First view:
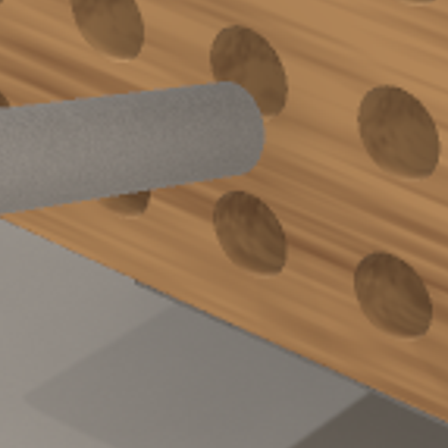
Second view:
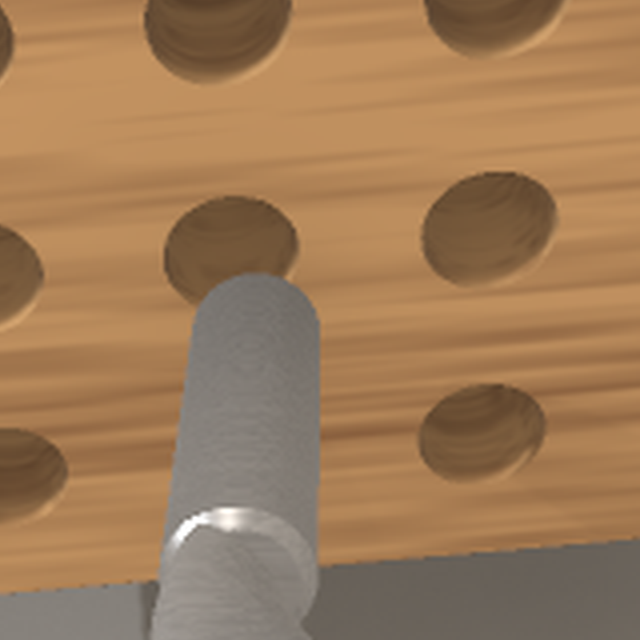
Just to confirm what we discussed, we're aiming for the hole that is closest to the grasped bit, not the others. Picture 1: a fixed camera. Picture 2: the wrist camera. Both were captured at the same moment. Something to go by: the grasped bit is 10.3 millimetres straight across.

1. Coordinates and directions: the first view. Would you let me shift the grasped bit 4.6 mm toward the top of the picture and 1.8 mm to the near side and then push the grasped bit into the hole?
Not yet. Tilt the grasped bit's back end 14° toward the bottom of the picture and 4° to the far side, pivoting on its leading end. Then make that move, and slide it straight in.
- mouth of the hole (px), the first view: (248, 73)
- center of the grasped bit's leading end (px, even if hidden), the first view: (237, 127)
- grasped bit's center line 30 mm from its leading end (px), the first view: (23, 158)
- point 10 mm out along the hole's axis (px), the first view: (188, 104)
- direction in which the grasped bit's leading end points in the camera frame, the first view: [0.56, -0.23, 0.79]
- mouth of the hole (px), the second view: (231, 255)
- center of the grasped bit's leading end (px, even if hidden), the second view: (256, 329)
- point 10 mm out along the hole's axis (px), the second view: (241, 328)
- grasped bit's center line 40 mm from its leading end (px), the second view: (238, 565)
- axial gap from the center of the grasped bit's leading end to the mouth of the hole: 3.8 mm
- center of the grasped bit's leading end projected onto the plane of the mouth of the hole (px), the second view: (252, 302)
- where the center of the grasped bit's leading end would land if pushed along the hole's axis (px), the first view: (259, 115)
